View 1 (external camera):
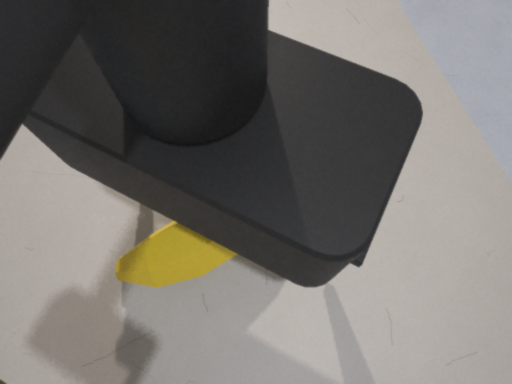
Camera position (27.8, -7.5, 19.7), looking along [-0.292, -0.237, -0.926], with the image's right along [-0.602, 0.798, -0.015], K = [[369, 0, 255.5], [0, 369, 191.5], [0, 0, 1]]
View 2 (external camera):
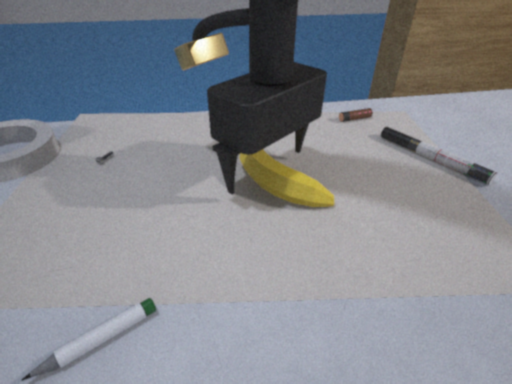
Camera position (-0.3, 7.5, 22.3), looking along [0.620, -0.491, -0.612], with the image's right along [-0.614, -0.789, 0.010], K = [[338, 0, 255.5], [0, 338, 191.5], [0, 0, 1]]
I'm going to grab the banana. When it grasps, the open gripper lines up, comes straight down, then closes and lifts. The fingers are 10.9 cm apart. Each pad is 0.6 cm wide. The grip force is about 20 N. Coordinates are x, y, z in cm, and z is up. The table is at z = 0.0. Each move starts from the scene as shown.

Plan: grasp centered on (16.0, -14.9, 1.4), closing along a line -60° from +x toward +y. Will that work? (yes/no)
no

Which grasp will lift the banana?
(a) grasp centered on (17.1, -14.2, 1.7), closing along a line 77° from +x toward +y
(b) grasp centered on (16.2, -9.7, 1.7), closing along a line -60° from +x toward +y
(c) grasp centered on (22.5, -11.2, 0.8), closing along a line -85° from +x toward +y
(c)

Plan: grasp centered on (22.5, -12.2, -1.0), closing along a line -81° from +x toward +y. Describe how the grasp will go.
A finger hits the table on the way in.

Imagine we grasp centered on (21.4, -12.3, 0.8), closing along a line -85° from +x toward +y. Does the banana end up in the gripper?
Yes.

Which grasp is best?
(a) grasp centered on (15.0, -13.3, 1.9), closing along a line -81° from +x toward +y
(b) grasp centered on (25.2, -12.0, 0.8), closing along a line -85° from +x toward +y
(b)

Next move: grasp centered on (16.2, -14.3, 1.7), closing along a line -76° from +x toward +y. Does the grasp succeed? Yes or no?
No

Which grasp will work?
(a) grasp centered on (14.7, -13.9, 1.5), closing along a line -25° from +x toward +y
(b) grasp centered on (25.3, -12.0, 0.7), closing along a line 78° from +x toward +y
(b)

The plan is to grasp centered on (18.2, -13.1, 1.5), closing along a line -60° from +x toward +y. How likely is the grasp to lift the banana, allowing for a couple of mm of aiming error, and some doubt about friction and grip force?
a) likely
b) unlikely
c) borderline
c
